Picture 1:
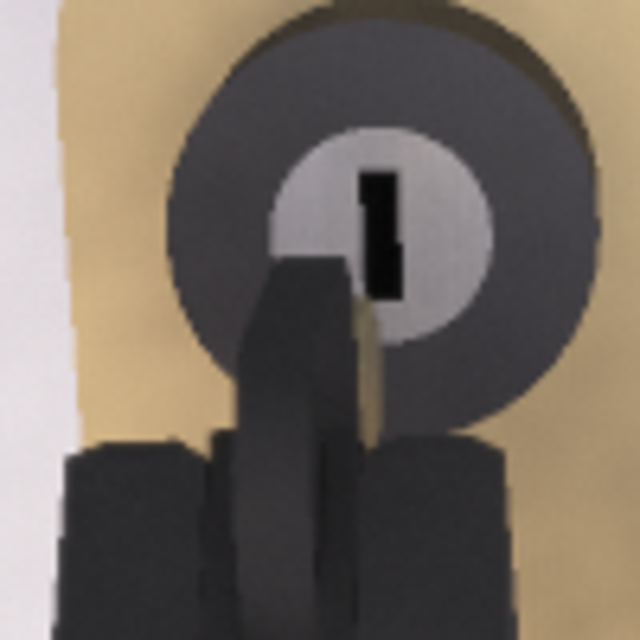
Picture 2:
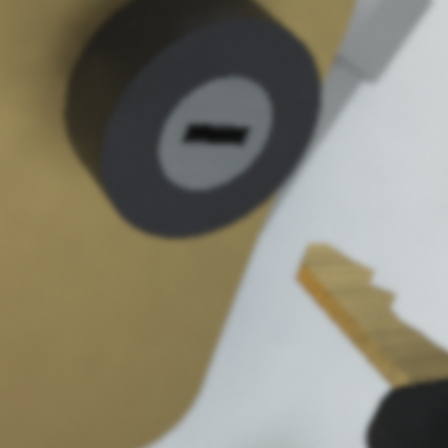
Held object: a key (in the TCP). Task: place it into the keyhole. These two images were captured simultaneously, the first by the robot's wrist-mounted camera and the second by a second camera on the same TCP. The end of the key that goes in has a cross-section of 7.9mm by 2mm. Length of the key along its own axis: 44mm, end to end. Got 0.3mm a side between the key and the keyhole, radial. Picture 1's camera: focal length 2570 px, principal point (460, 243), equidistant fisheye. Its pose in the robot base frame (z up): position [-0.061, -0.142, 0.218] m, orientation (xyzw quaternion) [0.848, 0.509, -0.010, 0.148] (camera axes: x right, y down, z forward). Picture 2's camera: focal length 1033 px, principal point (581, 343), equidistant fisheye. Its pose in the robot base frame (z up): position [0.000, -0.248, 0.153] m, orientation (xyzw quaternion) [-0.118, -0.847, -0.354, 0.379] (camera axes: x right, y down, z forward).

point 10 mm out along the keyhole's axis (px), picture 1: (369, 276)
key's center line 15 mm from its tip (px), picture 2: (405, 349)
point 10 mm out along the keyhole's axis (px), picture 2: (261, 182)
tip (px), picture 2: (314, 251)
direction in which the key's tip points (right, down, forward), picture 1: [0.04, -0.25, 0.97]
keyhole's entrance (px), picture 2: (216, 134)
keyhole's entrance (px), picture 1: (381, 236)
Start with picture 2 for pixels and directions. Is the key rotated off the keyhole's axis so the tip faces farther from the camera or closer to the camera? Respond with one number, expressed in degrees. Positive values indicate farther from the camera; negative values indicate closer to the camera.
0
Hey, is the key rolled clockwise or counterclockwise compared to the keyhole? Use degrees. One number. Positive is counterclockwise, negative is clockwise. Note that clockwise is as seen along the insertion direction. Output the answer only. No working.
0
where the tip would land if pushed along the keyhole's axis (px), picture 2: (209, 138)
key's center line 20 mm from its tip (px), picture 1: (332, 461)
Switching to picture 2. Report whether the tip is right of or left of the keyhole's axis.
left
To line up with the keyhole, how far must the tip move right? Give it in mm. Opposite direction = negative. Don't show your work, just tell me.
0.8
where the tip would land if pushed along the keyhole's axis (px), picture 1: (390, 246)
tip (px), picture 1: (362, 341)
